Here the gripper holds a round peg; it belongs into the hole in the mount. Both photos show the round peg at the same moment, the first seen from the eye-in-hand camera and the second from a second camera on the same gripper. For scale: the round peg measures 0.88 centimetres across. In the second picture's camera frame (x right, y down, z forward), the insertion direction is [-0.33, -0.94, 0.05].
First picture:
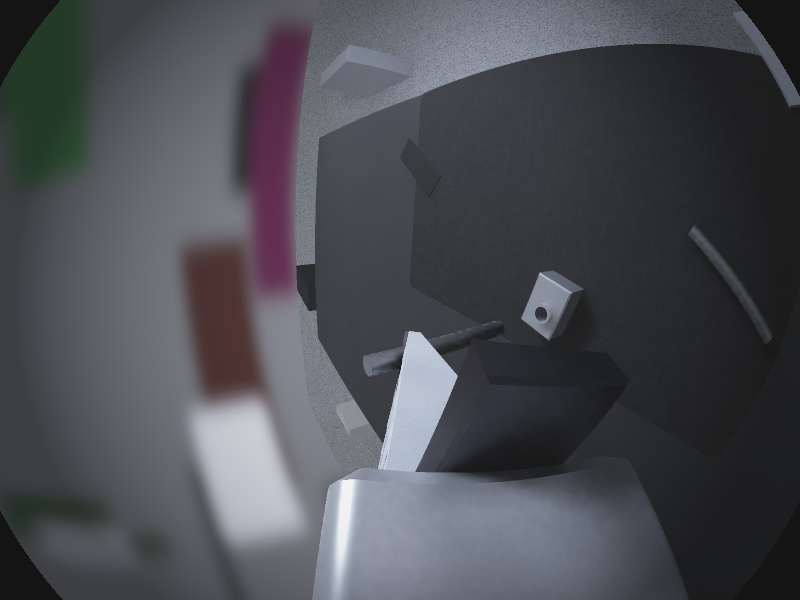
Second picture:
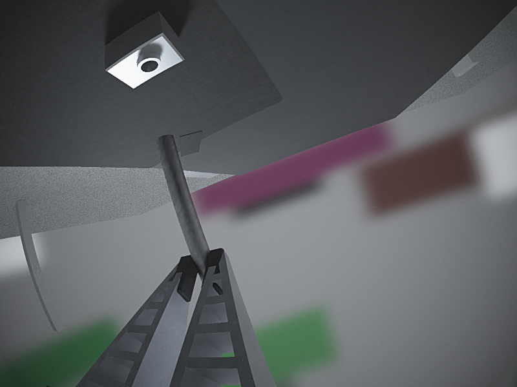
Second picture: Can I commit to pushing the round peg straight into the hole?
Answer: Yes. It's lined up and straight, so push it straight in.
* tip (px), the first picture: [498, 328]
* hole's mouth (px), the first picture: [541, 314]
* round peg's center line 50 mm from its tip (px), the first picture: [426, 350]
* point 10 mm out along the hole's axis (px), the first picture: [533, 316]
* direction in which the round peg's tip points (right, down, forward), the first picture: [0.86, -0.13, 0.49]
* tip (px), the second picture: [164, 138]
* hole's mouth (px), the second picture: [149, 66]
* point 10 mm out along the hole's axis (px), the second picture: [151, 79]
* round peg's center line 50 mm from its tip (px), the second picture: [196, 242]
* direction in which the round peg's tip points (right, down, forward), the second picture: [-0.33, -0.94, 0.05]
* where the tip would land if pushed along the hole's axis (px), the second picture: [150, 66]
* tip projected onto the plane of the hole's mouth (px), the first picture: [540, 313]
